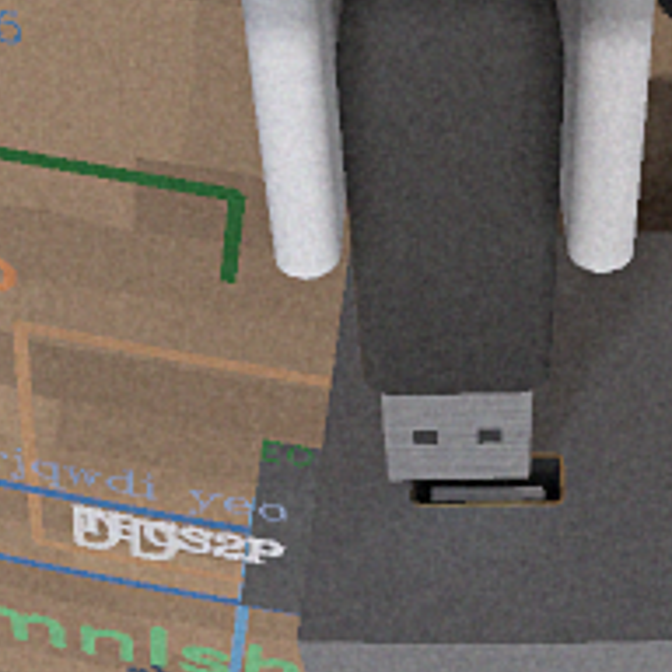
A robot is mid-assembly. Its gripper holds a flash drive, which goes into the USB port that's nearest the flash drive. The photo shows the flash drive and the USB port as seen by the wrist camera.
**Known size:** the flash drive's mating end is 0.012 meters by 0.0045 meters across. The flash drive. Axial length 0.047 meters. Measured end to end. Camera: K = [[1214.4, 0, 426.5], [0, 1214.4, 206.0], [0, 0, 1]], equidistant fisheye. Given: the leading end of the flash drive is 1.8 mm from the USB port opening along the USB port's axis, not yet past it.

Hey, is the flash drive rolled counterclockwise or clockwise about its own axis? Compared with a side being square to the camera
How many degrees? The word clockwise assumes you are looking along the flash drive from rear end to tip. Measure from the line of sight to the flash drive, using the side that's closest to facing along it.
0 deg
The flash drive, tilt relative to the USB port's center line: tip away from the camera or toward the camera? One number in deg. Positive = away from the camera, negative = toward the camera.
-2
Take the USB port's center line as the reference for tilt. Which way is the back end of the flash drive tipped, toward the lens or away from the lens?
Away from the lens
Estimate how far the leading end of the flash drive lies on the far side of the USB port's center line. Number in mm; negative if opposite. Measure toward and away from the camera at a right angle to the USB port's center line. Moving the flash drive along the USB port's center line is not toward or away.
+0.8
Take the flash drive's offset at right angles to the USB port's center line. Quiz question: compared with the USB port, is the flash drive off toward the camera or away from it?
Away from it
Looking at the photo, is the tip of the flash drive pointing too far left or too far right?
It's pointing too far left.
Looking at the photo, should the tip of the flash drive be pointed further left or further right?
It should be pointed further right.
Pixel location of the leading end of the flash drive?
(458,461)
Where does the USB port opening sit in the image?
(487,480)
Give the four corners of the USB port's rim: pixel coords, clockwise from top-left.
(416,457), (559,456), (561,502), (413,503)
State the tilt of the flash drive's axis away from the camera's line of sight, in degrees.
41 deg
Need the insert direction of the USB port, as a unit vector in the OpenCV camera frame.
[0.06, 0.77, 0.63]
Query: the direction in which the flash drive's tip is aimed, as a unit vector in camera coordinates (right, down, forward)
[0.03, 0.80, 0.61]
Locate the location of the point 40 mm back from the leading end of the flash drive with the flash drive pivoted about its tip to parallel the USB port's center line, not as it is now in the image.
(431,64)
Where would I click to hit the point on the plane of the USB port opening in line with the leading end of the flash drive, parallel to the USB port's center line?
(459,474)
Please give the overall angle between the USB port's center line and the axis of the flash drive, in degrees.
3 deg
